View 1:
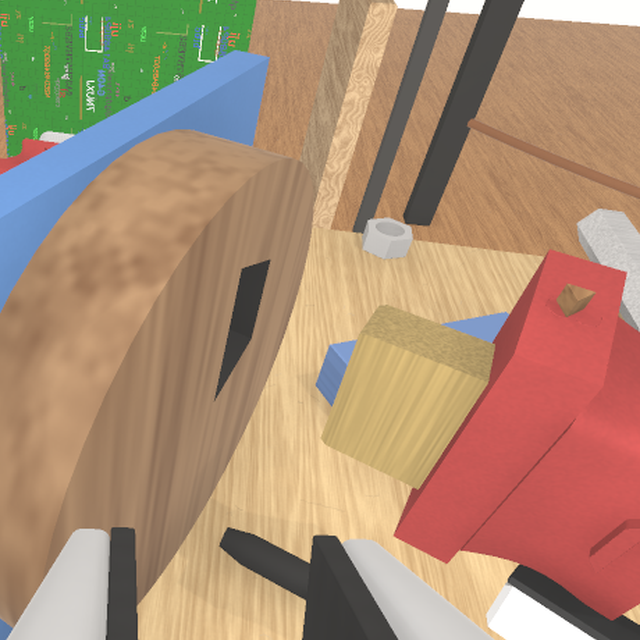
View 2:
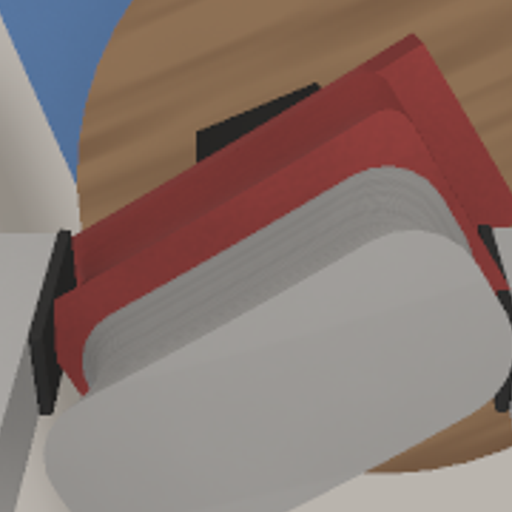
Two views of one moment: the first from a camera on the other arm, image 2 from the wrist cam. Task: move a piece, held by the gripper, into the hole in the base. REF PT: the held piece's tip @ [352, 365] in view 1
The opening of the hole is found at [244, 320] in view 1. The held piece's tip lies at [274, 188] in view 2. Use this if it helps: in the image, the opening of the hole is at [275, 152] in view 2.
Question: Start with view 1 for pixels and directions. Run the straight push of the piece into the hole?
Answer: No. Twist the piece 9 deg clockwise, as seen from its rear end. Then slide it straight in.
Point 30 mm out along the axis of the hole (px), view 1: [387, 379]
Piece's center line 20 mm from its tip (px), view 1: [460, 410]
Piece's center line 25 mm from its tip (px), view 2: [275, 238]
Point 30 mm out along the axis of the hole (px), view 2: [274, 200]
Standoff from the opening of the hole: 2.31 cm
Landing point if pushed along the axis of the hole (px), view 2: [275, 153]
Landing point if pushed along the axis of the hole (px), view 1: [244, 320]

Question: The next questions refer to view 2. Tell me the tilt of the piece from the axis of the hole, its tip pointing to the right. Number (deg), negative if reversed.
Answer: 0
